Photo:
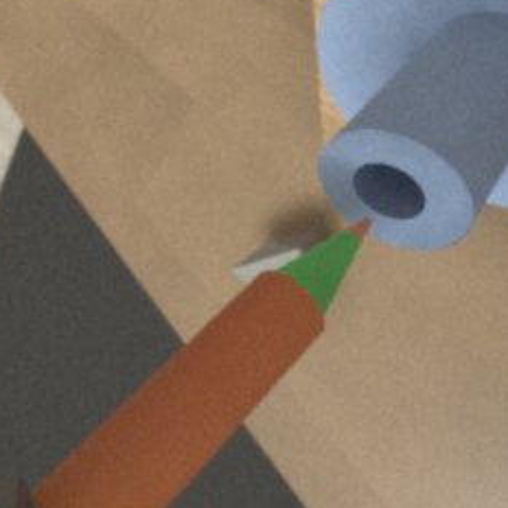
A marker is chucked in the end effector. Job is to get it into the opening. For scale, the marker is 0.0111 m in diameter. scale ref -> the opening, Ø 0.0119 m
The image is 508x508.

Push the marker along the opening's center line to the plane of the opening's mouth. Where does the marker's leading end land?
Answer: (392, 189)

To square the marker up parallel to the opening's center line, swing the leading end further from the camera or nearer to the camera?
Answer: further

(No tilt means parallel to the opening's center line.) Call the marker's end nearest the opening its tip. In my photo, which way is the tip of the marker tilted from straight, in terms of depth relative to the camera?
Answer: Toward the camera

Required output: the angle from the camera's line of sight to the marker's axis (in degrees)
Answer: 48°

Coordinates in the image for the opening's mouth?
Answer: (387, 191)

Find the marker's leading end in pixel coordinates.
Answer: (368, 220)

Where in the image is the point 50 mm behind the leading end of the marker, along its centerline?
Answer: (174, 421)

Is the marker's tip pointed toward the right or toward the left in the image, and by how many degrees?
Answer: Toward the right, 4°

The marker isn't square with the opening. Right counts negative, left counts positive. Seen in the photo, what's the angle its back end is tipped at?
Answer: 4°

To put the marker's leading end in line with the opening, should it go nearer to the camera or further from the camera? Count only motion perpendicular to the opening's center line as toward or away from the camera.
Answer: further

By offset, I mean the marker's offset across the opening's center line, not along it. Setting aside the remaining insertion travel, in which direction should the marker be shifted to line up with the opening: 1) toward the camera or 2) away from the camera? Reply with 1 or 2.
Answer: 2

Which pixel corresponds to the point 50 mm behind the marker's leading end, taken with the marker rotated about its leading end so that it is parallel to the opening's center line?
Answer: (202, 435)

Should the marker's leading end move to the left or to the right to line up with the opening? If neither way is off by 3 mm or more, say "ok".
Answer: ok
